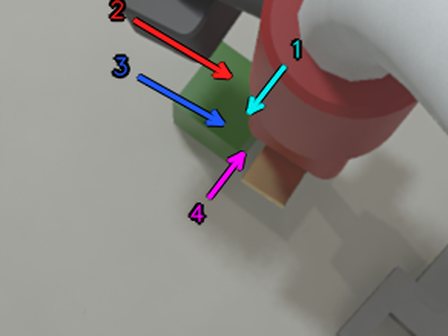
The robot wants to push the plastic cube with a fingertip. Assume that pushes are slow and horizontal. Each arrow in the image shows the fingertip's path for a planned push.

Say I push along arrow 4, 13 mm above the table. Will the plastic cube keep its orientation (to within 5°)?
No
